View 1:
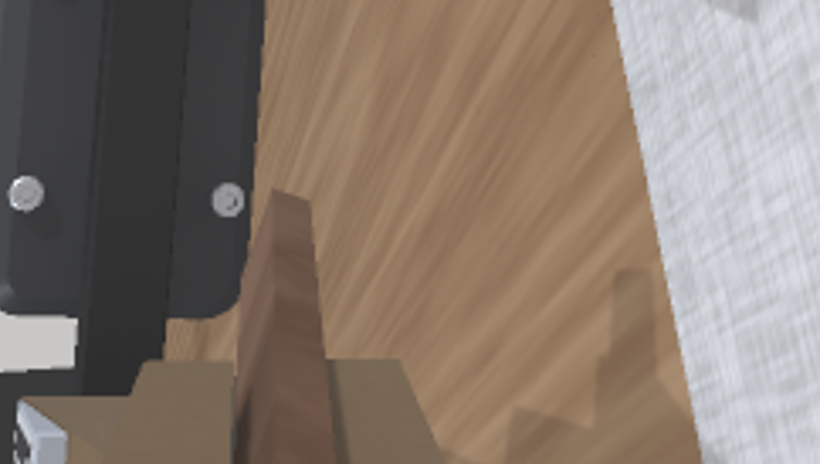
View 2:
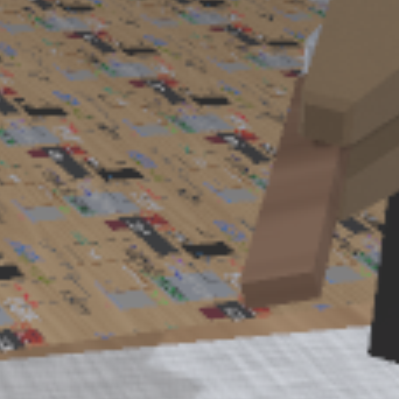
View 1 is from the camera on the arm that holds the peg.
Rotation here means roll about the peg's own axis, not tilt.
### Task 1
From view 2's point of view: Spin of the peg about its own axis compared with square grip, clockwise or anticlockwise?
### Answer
Anticlockwise
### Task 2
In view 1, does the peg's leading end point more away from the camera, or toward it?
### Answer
Away
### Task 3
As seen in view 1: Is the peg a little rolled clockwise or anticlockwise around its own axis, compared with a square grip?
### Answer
Clockwise
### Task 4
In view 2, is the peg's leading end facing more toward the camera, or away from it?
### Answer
Toward
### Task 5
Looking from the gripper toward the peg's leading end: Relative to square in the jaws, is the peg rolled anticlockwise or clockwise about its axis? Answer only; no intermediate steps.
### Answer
Clockwise
